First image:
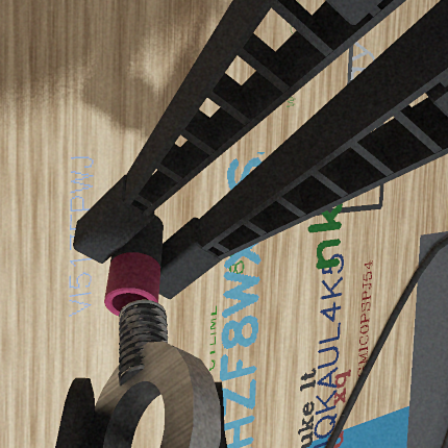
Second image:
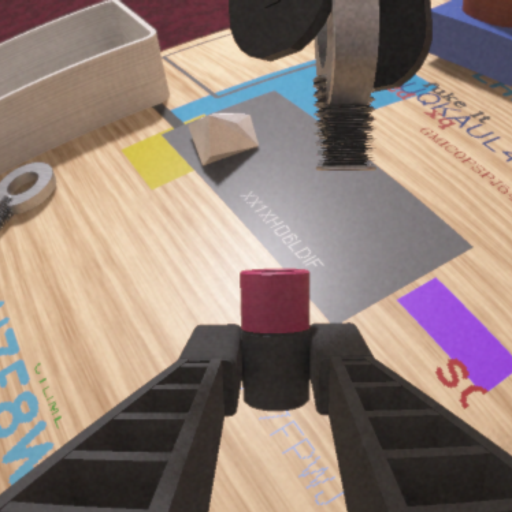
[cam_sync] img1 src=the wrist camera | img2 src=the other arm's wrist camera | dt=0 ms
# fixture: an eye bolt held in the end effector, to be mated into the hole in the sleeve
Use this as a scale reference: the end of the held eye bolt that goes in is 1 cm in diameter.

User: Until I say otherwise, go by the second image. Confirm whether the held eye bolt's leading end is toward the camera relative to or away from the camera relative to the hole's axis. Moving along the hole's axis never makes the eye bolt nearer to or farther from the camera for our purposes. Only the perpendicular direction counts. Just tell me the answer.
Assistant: toward
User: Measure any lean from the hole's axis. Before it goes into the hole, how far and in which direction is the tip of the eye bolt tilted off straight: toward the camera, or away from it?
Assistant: 8° away from the camera
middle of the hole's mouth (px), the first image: [131, 305]
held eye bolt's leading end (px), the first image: [142, 313]
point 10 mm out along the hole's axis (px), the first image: [127, 340]
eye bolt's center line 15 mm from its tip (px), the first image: [144, 381]
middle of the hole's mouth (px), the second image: [274, 270]
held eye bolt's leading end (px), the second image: [346, 170]
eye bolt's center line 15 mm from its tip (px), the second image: [343, 78]
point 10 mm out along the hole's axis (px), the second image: [274, 220]
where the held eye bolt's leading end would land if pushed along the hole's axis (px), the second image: [346, 278]
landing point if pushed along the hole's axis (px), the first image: [149, 247]
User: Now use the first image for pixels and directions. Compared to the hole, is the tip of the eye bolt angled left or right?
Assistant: Left.
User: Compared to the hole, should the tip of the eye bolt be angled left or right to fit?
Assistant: Right.
